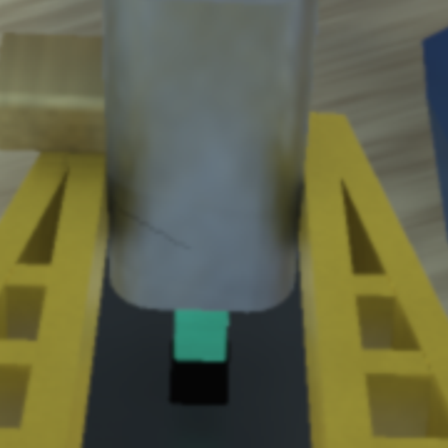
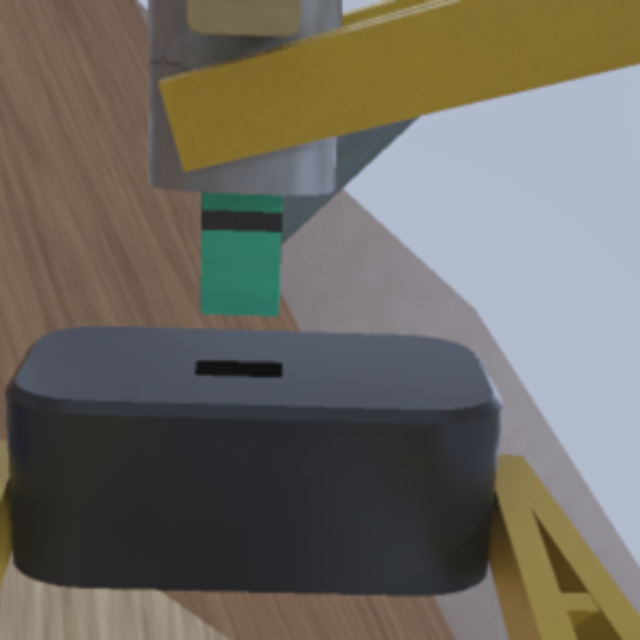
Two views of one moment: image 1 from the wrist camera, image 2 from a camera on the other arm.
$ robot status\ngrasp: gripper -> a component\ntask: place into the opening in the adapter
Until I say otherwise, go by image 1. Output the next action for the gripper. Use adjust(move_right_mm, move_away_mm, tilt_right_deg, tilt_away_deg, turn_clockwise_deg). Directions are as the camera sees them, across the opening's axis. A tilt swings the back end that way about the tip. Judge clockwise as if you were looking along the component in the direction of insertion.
adjust(0.0, 0.0, 0, 0, 0)
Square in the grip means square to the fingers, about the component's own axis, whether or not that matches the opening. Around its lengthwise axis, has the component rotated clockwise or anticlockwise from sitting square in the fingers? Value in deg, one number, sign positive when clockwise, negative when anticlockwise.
0
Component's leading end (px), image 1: [200, 331]
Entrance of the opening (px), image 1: [199, 370]
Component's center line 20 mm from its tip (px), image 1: [205, 164]
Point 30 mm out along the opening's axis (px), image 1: [207, 120]
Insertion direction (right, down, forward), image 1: [-0.07, 0.68, 0.73]
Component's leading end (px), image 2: [240, 310]
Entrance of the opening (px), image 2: [239, 368]
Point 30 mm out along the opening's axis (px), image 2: [245, 17]
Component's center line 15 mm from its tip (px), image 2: [243, 136]
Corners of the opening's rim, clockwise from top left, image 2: [196, 359], [282, 362], [283, 378], [194, 375]
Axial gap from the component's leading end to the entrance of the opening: 5.4 mm
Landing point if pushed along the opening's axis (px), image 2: [239, 368]
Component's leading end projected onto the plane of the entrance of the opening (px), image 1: [199, 370]
